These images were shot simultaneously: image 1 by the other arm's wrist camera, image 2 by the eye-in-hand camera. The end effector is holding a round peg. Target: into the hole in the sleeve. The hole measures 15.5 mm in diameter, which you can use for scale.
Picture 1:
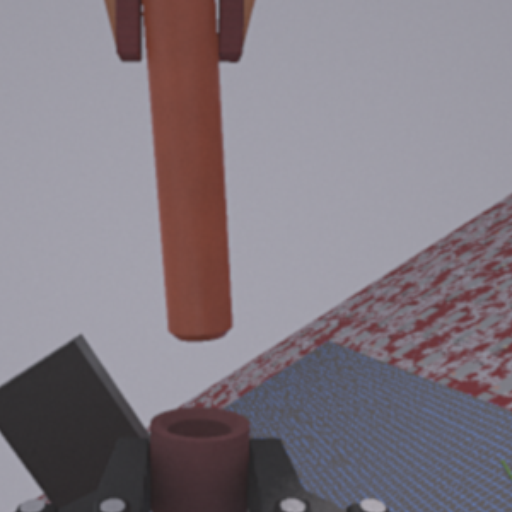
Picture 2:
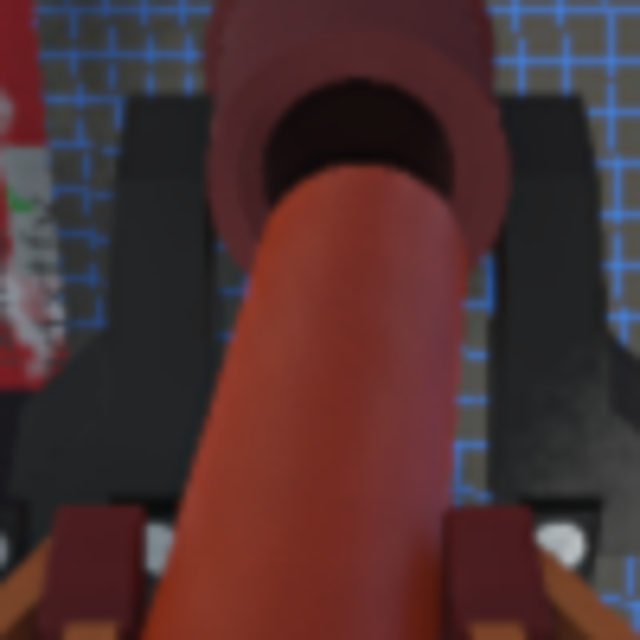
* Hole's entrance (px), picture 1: (199, 422)
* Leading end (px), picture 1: (200, 336)
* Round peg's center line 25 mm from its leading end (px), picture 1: (193, 225)
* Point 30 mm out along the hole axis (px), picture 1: (201, 297)
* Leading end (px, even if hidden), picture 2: (364, 258)
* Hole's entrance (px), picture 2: (358, 179)
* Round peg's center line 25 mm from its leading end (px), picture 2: (343, 372)
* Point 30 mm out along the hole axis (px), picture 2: (367, 296)
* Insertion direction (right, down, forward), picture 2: [0.00, -0.37, 0.93]
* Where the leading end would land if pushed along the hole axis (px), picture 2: (358, 179)
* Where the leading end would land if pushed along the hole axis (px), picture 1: (199, 422)
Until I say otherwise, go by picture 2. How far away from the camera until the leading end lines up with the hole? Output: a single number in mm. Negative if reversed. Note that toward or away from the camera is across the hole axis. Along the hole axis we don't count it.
-0.1
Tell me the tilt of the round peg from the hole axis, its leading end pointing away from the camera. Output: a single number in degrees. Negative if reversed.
0
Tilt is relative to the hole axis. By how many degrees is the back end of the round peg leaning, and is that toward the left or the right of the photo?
4°, toward the left.
